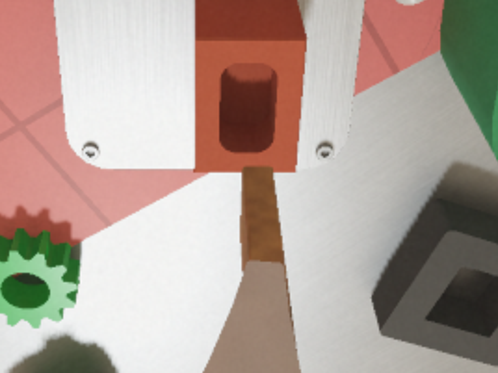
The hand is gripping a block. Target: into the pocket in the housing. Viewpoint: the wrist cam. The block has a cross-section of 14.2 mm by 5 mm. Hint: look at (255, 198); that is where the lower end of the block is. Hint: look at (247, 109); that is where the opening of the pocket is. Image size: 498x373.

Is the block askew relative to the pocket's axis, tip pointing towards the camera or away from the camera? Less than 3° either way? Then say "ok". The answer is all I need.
ok

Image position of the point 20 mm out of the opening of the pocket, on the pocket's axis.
(254, 167)

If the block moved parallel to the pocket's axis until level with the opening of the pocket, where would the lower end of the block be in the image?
(246, 107)

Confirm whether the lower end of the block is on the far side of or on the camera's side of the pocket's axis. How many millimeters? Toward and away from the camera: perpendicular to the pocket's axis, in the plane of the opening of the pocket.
0 mm

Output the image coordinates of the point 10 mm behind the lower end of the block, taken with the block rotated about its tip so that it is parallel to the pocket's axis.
(259, 237)

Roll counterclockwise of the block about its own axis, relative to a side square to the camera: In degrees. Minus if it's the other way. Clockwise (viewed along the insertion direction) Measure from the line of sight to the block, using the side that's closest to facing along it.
-7

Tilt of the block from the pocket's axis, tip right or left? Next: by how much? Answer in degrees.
0°

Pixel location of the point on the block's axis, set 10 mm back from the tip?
(259, 237)

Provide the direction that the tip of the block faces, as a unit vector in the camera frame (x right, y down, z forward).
[-0.01, -0.54, 0.84]

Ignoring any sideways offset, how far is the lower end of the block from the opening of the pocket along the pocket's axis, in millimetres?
30 mm

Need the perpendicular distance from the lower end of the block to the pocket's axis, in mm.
1 mm
